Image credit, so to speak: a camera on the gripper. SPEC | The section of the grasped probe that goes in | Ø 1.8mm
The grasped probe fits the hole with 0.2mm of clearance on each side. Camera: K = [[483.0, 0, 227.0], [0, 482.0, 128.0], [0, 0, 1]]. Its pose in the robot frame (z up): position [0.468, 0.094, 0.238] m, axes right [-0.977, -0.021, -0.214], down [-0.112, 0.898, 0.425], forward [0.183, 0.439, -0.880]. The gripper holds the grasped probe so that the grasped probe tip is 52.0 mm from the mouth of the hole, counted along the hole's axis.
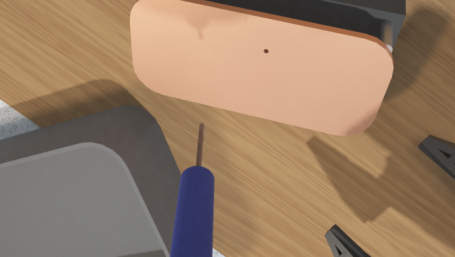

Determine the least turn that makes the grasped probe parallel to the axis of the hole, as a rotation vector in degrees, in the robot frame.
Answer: [-14, 15, -4]

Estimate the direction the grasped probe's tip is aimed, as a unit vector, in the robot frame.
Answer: [0.22, -0.05, -0.97]

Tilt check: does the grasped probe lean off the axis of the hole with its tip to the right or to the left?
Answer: Left

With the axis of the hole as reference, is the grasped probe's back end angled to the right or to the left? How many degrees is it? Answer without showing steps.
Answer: 10 degrees right

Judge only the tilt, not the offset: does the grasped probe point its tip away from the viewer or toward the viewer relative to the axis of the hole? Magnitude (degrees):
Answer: 18 degrees away

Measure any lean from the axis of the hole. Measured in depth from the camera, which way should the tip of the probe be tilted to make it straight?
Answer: Toward the camera
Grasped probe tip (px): [202, 122]
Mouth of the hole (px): [266, 51]
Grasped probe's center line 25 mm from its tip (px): [199, 159]
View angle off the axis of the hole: 35 degrees
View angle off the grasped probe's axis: 28 degrees
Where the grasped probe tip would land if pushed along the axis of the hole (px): [235, 45]
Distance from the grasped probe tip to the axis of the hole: 0.0136 m
